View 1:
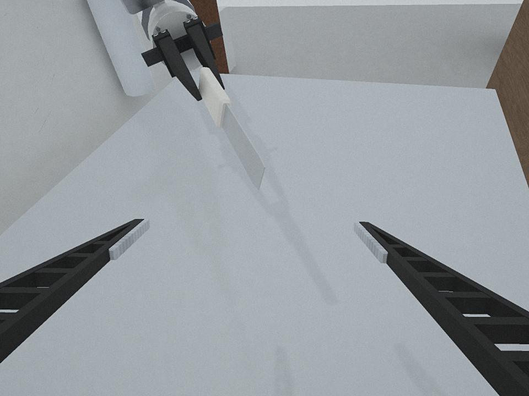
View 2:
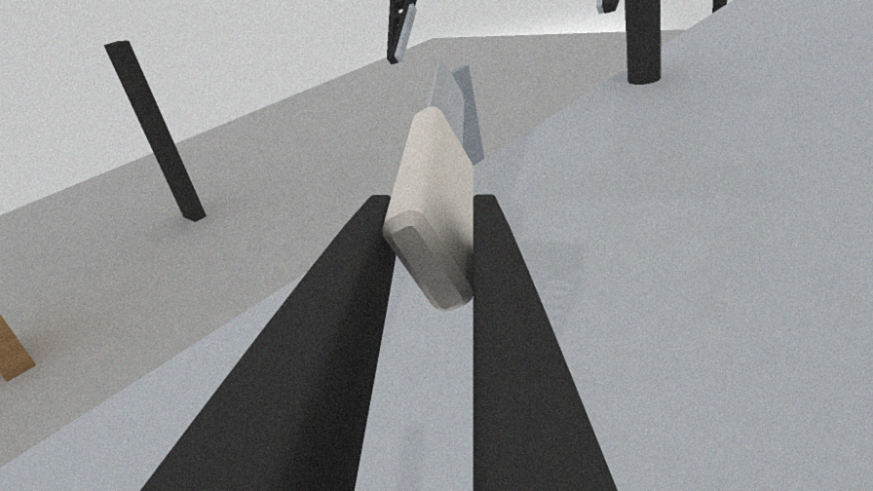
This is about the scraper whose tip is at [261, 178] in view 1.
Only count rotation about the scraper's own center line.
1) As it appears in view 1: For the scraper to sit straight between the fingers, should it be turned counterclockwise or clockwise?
Counterclockwise
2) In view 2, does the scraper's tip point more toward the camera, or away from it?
Away
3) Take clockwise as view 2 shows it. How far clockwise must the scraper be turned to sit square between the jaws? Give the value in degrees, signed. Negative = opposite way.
+28.6
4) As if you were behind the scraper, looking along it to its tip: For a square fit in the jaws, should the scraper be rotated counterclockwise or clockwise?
Clockwise
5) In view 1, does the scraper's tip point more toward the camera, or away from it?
Toward
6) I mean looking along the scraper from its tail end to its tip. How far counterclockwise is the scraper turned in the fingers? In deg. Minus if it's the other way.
+28.6
